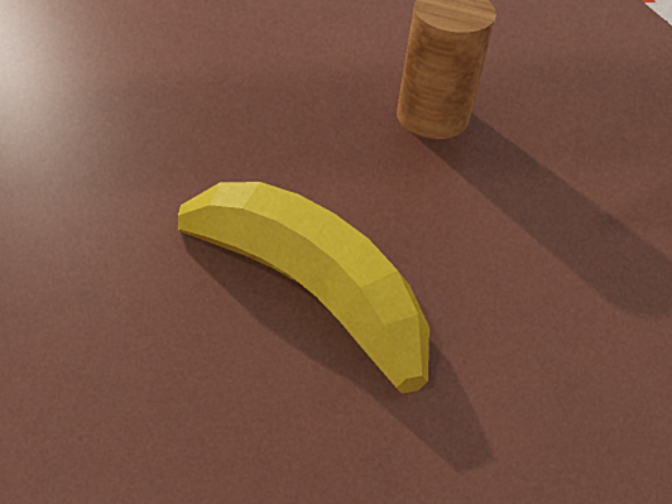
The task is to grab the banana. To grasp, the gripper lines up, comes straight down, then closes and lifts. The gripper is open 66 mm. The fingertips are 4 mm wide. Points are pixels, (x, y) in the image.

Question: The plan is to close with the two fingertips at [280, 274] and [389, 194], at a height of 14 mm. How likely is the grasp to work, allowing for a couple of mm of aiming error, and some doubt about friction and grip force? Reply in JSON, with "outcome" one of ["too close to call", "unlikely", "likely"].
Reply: {"outcome": "too close to call"}
